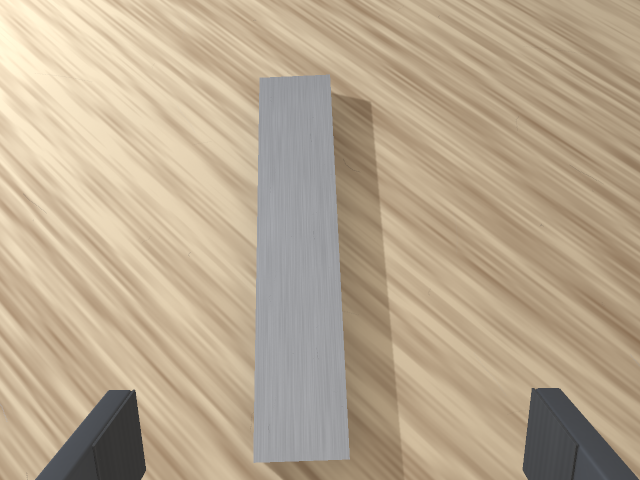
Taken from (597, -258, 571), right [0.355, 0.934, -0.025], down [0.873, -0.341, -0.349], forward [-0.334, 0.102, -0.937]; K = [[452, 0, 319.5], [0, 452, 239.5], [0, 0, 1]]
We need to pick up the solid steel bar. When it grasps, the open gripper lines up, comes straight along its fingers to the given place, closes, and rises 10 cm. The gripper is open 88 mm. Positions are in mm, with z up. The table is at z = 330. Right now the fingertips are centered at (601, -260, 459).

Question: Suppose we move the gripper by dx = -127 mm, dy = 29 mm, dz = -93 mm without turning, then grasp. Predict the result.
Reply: The fingers miss it, and close on air.

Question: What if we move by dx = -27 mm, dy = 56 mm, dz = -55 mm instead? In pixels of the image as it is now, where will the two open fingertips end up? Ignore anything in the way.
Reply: (327, 293) and (562, 291)
